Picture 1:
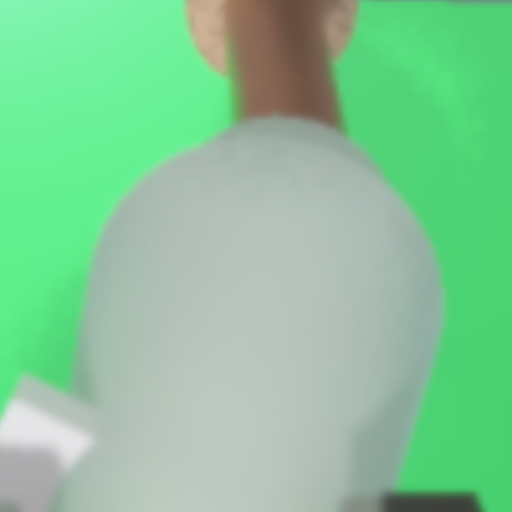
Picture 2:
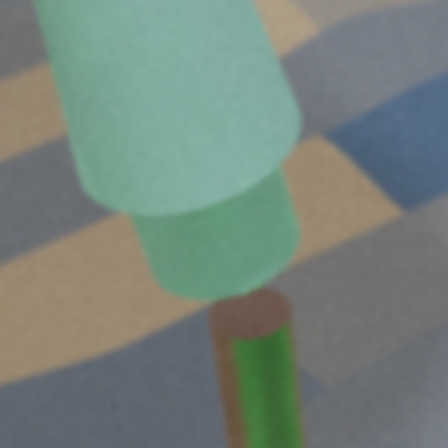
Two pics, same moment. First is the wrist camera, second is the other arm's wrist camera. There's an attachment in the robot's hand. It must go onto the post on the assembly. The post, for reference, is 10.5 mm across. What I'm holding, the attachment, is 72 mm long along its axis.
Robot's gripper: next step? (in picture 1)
Tilt the attachment's back end 7° right and 5° away from the camera, pivoting on its leading end. Shift the attachment 1.6 mm right and 1.1 mm away from the camera. Then push it straight on.
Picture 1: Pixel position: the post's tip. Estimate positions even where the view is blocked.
(295, 182)
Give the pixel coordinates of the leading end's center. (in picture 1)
(281, 224)
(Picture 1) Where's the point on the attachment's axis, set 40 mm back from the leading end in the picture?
(229, 451)
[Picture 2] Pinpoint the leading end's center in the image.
(225, 250)
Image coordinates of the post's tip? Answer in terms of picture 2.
(249, 312)
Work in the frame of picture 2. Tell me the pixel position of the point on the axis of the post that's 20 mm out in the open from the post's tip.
(233, 183)
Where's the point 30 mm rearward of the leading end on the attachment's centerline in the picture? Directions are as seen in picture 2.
(156, 45)
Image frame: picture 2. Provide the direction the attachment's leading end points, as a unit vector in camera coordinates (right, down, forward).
[0.19, 0.74, 0.64]
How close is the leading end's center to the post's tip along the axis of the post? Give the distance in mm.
10.4 mm
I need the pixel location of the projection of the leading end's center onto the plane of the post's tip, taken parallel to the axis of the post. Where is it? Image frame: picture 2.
(234, 315)
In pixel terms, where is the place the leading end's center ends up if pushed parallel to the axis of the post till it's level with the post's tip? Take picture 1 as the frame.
(275, 173)
